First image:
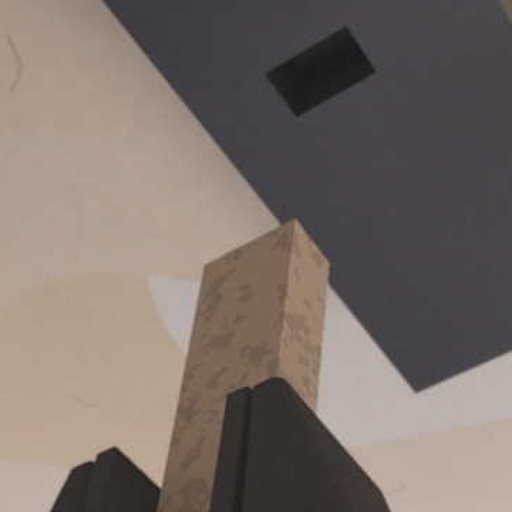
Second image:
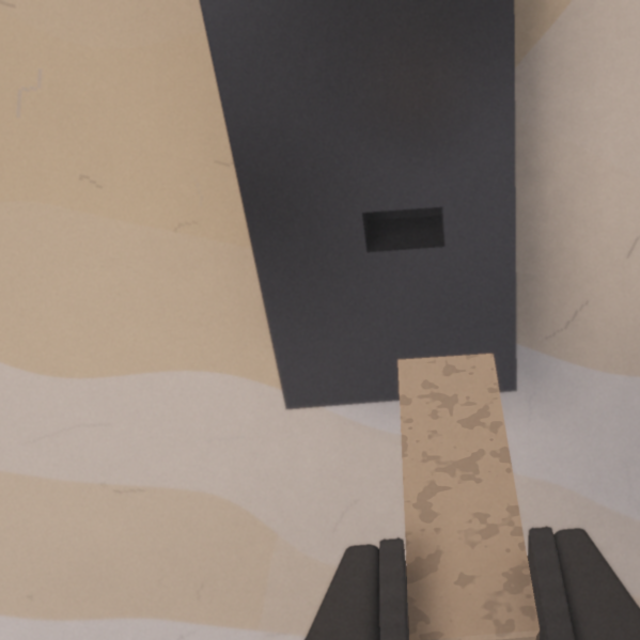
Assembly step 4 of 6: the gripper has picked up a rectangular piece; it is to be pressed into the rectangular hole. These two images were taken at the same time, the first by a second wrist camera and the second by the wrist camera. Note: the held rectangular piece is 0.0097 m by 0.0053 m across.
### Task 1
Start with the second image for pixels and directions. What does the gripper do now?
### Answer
Move the rectangular piece 3.5 mm to the left. Then guide it straight in.
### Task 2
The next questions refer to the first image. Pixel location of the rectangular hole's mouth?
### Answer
(320, 73)
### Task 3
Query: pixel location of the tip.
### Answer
(266, 261)
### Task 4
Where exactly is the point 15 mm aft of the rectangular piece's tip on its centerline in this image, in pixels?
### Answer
(251, 374)
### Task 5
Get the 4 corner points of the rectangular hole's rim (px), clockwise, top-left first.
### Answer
(264, 73), (346, 25), (376, 72), (296, 117)
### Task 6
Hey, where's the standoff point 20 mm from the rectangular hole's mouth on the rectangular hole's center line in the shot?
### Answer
(308, 182)
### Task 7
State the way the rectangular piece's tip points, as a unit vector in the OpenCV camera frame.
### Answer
[0.00, -0.75, 0.66]
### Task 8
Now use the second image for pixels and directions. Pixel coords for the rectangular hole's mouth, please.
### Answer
(404, 230)
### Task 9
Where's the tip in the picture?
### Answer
(446, 375)
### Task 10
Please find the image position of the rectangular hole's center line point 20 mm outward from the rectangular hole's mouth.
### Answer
(409, 319)
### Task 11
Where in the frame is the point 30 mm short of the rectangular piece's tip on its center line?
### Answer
(470, 606)
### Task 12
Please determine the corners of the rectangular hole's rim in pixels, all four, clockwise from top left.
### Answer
(361, 212), (442, 206), (445, 246), (366, 252)
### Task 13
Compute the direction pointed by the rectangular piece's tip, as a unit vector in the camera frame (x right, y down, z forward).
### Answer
[-0.09, -0.64, 0.76]
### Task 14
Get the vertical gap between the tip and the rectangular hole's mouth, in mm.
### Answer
30.2 mm
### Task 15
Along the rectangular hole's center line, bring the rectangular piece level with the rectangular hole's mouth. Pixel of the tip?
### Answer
(431, 230)
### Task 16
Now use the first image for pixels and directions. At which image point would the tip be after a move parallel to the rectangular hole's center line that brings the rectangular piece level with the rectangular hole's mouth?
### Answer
(291, 86)
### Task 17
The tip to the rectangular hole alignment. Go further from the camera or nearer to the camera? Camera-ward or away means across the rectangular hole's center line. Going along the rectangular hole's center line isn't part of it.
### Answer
nearer
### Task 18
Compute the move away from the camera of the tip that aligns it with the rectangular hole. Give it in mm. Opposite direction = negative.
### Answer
-2.0
